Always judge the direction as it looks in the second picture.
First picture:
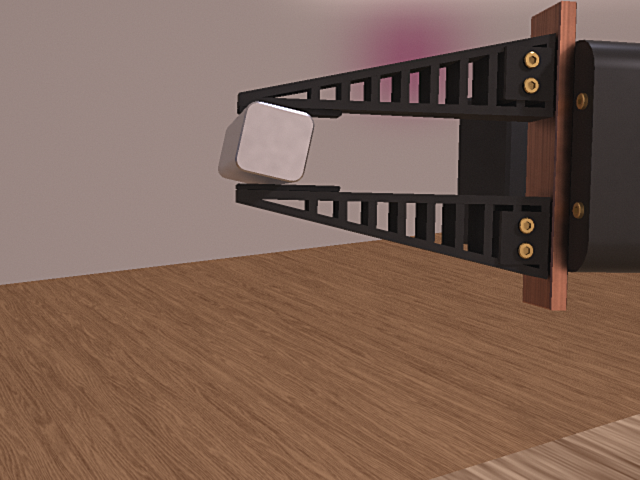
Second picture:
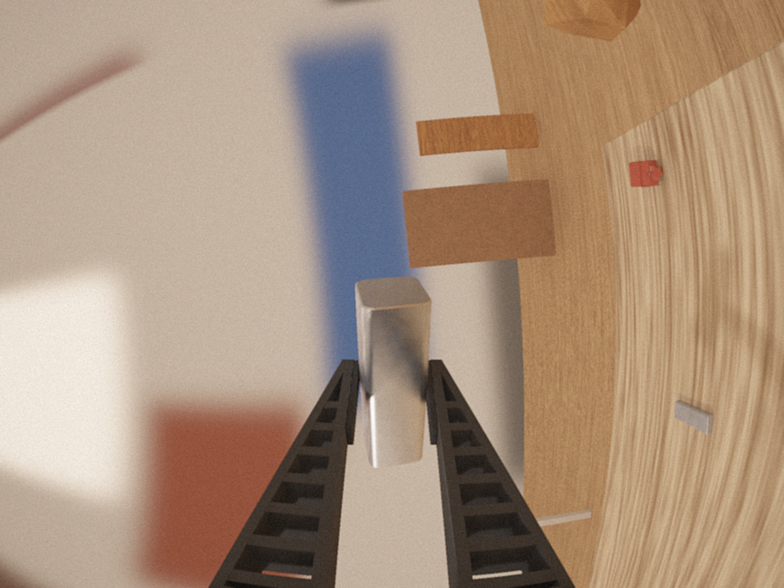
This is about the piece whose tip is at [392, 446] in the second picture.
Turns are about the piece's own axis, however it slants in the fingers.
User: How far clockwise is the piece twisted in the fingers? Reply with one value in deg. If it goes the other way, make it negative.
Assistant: -11
